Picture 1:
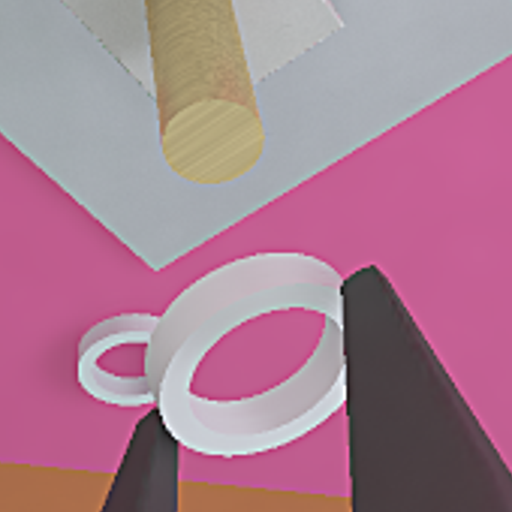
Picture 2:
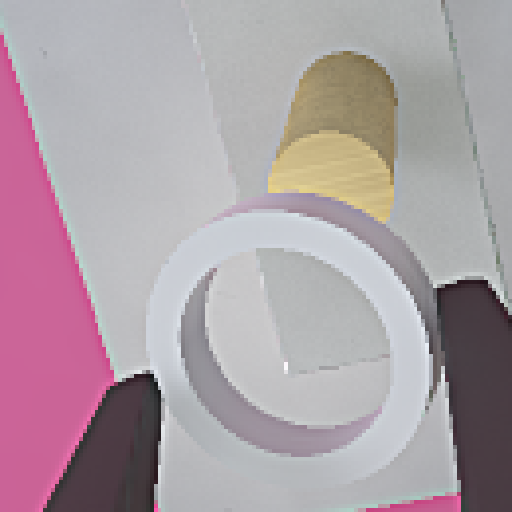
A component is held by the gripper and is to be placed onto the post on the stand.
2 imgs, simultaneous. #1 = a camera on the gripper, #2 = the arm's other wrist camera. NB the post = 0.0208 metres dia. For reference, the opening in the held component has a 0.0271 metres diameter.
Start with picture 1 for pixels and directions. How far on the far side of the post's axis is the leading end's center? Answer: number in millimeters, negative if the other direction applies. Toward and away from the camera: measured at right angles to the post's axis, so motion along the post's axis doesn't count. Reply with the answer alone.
0
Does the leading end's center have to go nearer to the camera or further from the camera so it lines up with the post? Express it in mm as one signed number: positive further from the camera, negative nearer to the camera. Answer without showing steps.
0
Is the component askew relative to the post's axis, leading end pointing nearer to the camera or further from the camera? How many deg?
2° further
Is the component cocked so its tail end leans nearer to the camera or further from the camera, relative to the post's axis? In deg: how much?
2° nearer
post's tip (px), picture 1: [213, 143]
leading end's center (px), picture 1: [250, 341]
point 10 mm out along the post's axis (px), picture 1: [219, 173]
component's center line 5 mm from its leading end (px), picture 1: [261, 361]
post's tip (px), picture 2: [330, 193]
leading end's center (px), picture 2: [304, 329]
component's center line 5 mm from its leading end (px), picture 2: [292, 344]
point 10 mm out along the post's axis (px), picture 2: [326, 213]
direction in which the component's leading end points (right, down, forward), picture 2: [0.31, -0.32, 0.90]
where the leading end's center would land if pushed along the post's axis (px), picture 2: [329, 190]
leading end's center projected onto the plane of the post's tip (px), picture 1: [214, 144]
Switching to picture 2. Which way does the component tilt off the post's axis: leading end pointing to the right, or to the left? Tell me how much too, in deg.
14° right
